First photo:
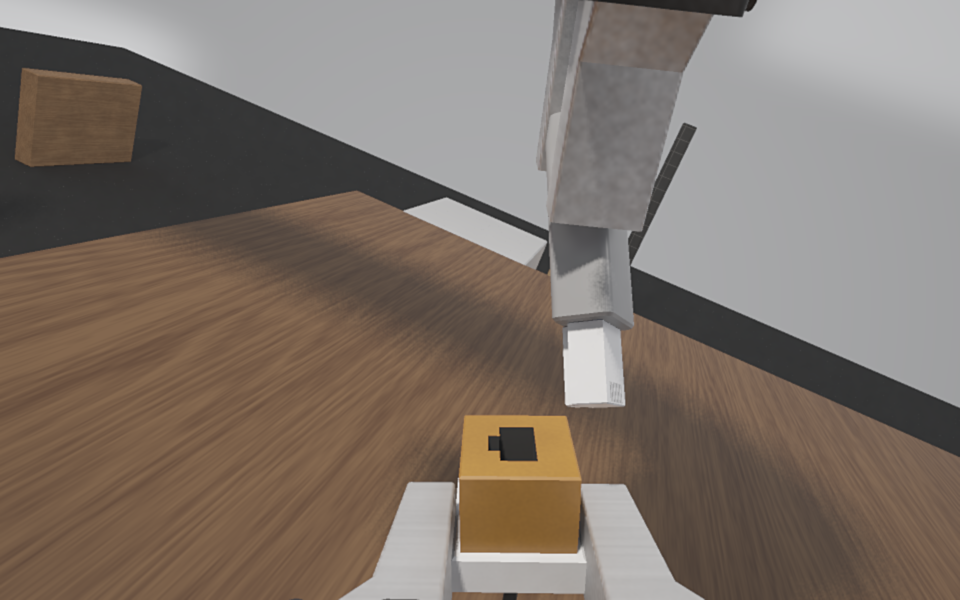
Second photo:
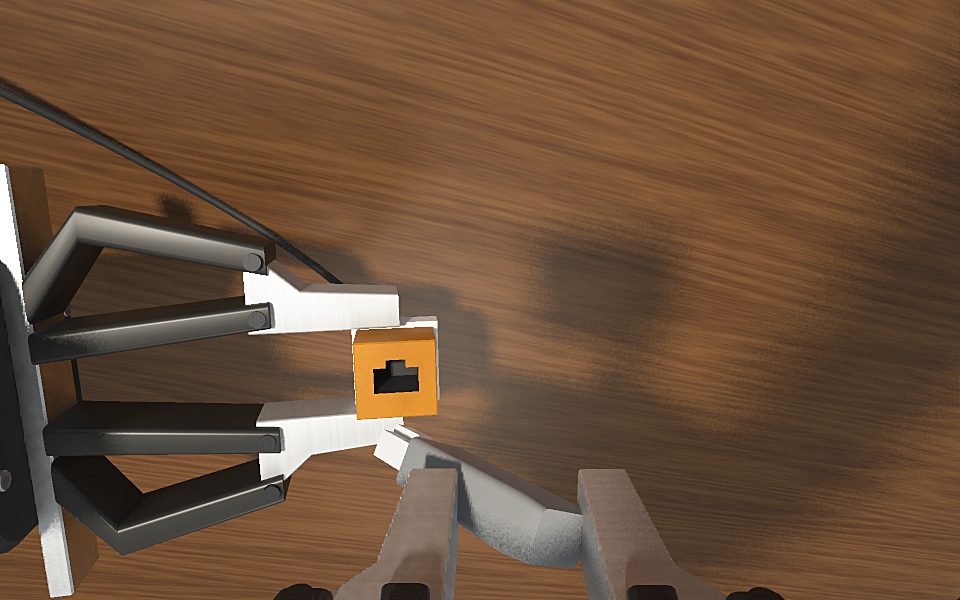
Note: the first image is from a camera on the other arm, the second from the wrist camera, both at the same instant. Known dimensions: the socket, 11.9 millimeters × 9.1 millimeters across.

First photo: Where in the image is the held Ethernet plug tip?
(598, 405)

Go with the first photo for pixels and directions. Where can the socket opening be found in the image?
(517, 443)

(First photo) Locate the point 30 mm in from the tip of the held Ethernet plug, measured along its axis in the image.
(590, 250)

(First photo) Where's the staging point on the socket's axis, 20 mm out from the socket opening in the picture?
(519, 345)

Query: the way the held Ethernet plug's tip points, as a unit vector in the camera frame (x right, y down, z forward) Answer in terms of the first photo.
[0.01, 0.97, -0.23]

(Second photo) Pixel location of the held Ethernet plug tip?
(395, 445)

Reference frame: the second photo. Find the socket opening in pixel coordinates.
(396, 380)

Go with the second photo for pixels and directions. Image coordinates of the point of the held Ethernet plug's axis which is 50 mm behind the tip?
(534, 524)

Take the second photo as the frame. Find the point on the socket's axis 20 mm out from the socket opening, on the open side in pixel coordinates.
(396, 407)

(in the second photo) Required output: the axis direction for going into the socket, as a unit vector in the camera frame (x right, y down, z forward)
[-0.14, -0.18, 0.97]

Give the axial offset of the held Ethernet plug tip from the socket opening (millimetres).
8.5 mm

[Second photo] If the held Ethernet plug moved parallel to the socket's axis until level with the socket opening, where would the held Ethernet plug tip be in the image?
(395, 432)

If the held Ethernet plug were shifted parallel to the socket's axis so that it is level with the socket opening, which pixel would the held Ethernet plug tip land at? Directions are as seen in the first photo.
(596, 445)

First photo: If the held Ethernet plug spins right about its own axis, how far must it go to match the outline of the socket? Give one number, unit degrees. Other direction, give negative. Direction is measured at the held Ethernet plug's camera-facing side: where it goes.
27

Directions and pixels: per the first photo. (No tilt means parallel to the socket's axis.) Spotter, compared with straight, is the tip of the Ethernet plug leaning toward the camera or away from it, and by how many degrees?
Toward the camera, 32°

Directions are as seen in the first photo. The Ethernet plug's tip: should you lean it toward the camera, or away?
away

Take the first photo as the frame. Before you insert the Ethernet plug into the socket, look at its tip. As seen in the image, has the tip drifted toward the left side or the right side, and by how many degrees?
The right side, 5 degrees

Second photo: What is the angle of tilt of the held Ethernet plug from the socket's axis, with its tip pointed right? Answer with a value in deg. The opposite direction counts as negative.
-32

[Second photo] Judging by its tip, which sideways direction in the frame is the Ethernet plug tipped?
Left
